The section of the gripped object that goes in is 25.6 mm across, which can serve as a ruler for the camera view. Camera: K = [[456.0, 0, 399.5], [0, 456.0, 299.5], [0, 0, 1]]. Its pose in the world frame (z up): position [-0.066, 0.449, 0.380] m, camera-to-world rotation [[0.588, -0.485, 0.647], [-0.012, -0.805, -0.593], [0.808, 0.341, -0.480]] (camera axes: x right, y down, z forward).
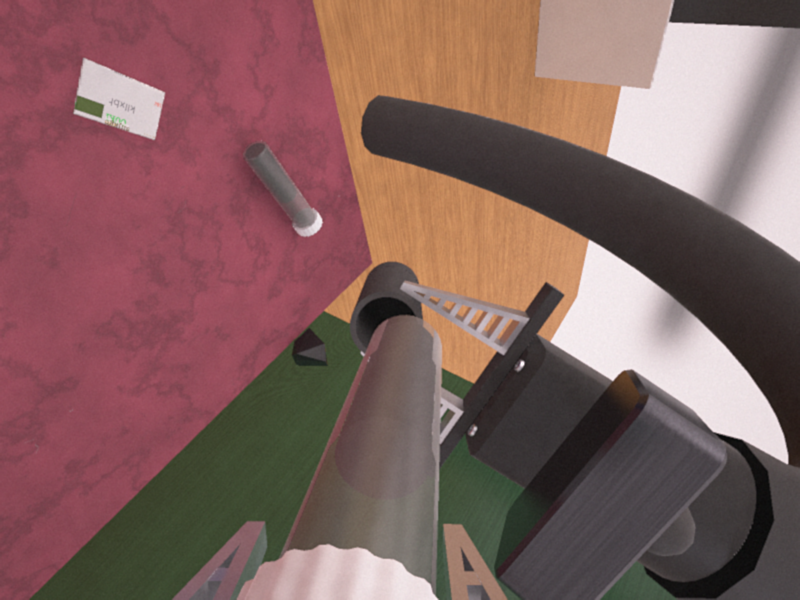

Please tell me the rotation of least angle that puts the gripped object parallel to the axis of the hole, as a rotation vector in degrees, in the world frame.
[0, 4, -3]
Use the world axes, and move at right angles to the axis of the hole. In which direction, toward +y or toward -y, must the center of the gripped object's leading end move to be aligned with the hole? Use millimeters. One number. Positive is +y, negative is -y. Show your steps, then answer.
Move to the right ≈ -8.1 mm, along [0.55, -0.07, 0.83]
Move away from the viewer ≈ 2.5 mm, along [-0.34, -0.93, 0.14]
y: -8.1 × -0.07 + 2.5 × -0.93 = -1.8 mm
Answer: -1.8
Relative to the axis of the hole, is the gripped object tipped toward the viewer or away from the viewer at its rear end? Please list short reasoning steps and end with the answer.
Tip at [406, 348]
50 mm back along its center line: [389, 426]
If it were straight, that would be at [405, 420]
The difference has a component of 6.9 px away from the viewer
At about 3.54 px/mm, that's 6.9 / 3.54 = 1.9 mm
Its rear end leans asin(1.9 / 50) = 2° that way, so its tip points toward the viewer
Answer: Away
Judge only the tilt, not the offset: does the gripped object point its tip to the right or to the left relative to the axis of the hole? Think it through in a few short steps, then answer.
Tip at [406, 348]
50 mm back along its center line: [389, 426]
If it were straight, that would be at [405, 420]
The difference has a component of 15.9 px to the left
At about 3.97 px/mm, that's 15.9 / 3.97 = 4.0 mm
Its rear end leans asin(4.0 / 50) = 5° that way, so its tip points to the right
Answer: Right
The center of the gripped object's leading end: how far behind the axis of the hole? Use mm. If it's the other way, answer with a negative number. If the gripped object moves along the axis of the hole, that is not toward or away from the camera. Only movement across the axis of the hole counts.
-2.5
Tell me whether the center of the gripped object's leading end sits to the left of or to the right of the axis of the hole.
Right
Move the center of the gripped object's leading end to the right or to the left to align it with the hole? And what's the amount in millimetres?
8.1 mm left
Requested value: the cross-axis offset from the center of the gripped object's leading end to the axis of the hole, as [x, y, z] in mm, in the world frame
[-5.3, -1.8, -6.3]
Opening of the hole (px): [386, 327]
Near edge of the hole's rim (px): [388, 297]
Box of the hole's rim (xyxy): [355, 297, 417, 355]
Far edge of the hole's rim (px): [384, 355]
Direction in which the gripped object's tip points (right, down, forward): [0.10, -0.29, 0.95]
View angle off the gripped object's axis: 24°
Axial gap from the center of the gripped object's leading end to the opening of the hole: 29.2 mm
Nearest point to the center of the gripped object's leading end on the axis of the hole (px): [383, 353]
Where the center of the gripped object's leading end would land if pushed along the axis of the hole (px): [406, 322]
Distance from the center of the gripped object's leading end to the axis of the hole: 8.5 mm
